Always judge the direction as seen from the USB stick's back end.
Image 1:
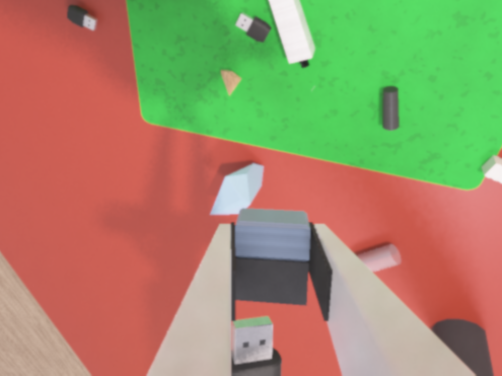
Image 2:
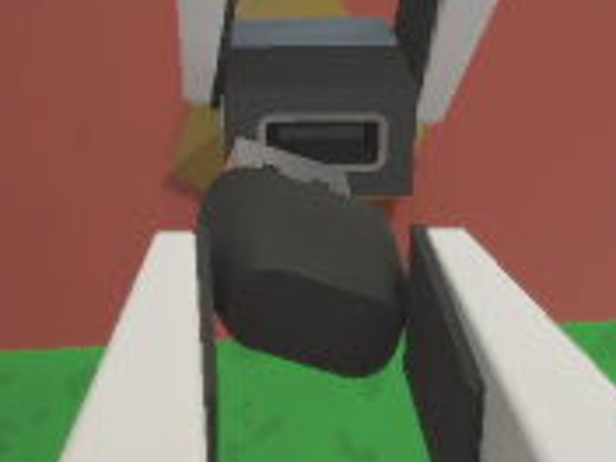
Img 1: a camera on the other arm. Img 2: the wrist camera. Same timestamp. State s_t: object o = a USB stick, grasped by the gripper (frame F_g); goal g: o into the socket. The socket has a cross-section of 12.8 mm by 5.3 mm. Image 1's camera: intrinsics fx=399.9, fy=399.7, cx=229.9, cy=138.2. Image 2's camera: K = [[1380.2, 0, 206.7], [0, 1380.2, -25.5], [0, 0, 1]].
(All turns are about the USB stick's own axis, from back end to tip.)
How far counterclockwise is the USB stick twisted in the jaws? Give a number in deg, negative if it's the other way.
-20
